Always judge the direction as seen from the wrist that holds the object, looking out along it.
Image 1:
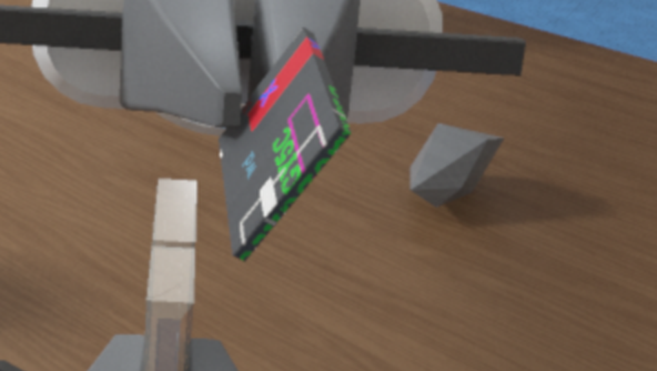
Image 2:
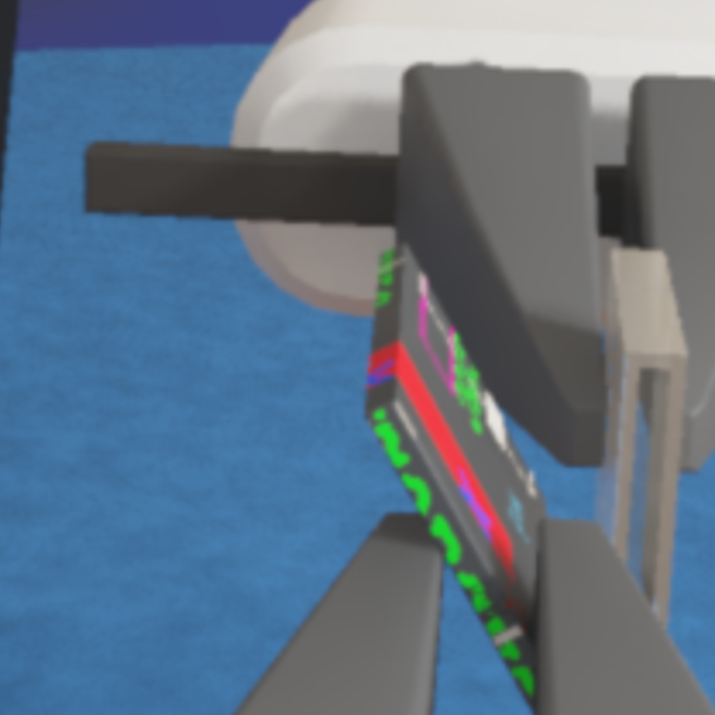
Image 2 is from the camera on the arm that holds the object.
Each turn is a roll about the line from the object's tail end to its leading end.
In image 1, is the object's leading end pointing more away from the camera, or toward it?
toward

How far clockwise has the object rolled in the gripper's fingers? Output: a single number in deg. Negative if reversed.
-30
